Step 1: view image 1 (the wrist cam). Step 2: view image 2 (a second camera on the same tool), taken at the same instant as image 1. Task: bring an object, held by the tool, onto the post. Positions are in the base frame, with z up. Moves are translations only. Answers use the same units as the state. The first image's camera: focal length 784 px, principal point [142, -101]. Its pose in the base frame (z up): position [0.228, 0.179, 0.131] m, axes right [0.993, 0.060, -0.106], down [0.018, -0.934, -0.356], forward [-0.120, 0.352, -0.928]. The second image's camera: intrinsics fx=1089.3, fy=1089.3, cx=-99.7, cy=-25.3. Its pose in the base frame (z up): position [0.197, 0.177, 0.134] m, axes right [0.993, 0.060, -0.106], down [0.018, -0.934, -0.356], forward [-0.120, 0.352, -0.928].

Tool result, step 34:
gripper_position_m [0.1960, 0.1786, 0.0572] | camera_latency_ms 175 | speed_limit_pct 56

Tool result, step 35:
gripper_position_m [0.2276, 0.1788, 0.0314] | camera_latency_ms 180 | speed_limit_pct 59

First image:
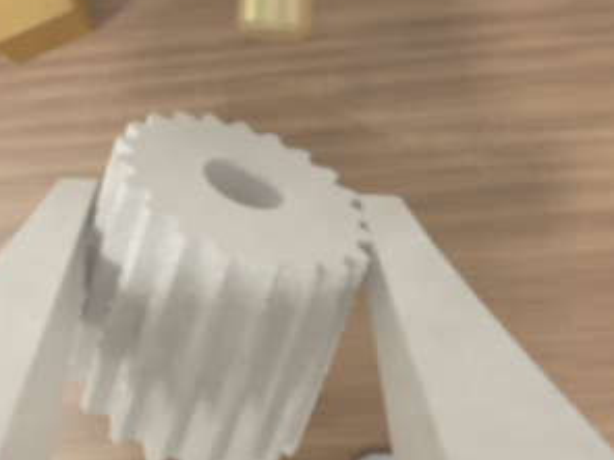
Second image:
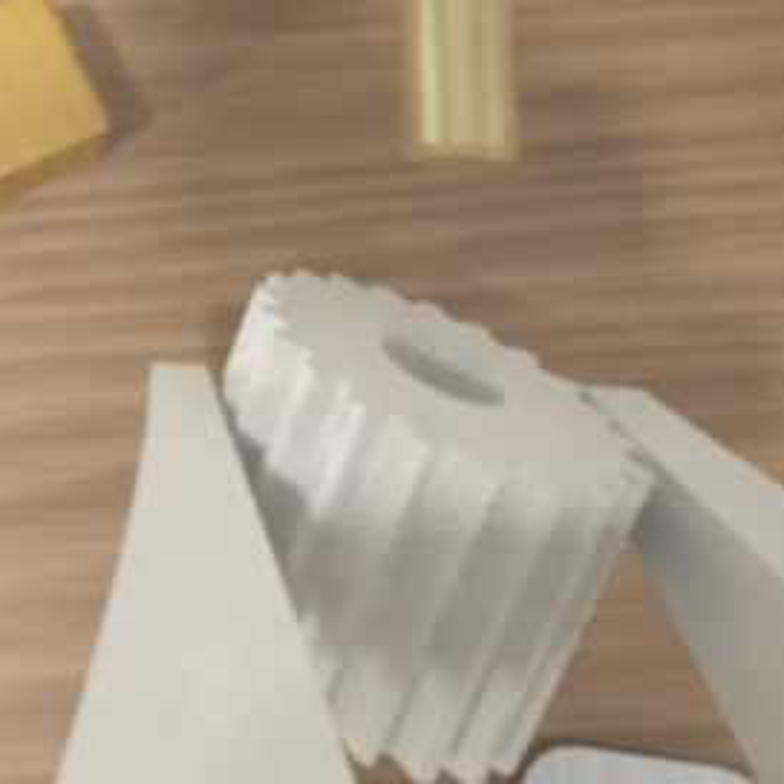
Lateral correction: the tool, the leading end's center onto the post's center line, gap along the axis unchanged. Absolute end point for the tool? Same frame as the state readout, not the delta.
[0.2294, 0.1787, 0.0322]

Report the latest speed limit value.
59%

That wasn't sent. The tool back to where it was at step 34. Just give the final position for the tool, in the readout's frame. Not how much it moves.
[0.1960, 0.1786, 0.0572]
